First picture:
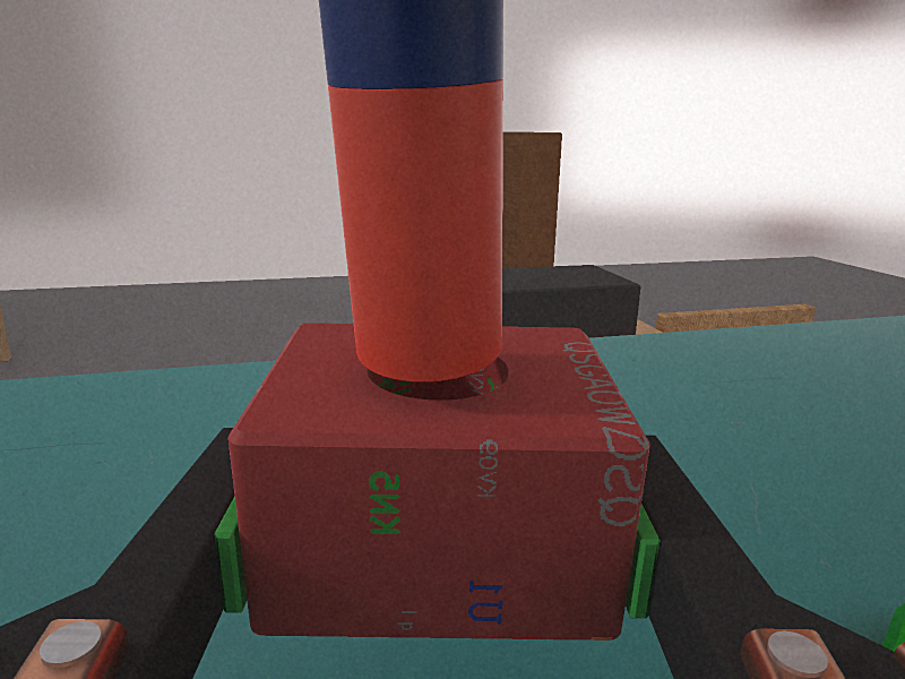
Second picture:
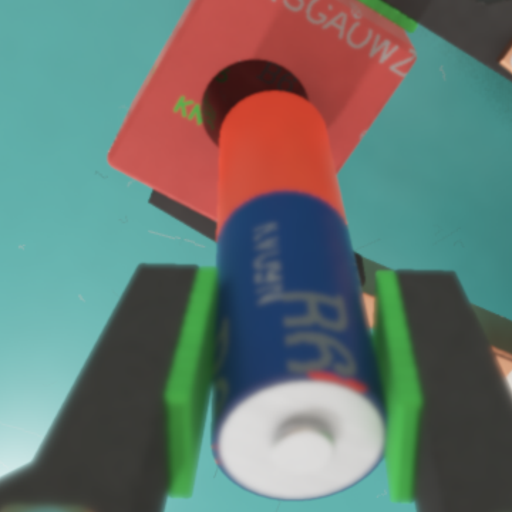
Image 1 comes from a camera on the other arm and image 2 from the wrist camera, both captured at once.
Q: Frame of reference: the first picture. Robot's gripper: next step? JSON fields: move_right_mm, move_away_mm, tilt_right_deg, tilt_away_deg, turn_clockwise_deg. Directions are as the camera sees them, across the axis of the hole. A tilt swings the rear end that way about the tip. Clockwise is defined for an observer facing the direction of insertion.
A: {"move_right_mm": 1.1, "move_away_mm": 4.3, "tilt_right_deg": 3, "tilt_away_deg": 5, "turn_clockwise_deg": 0}
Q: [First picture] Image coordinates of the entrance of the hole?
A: (438, 368)
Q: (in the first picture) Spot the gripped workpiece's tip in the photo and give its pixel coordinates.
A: (429, 348)
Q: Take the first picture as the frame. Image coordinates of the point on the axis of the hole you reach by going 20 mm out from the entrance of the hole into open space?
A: (440, 220)
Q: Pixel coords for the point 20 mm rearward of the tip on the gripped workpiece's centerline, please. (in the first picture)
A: (421, 189)
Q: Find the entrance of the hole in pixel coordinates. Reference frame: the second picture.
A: (255, 111)
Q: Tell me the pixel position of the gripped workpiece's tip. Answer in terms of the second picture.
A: (273, 138)
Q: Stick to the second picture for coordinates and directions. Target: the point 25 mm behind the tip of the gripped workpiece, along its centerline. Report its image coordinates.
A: (281, 220)
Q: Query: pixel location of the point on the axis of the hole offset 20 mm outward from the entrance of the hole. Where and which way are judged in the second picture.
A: (252, 158)
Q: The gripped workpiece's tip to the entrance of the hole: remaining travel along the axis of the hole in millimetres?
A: 5 mm
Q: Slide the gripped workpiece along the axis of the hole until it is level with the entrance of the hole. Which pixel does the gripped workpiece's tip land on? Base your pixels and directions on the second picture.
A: (273, 128)
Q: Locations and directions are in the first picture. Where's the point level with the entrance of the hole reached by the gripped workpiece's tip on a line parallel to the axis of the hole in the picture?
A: (429, 381)
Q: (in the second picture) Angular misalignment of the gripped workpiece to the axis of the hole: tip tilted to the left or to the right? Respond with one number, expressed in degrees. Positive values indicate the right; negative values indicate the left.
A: -3
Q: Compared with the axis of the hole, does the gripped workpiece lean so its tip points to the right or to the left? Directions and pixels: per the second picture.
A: Left
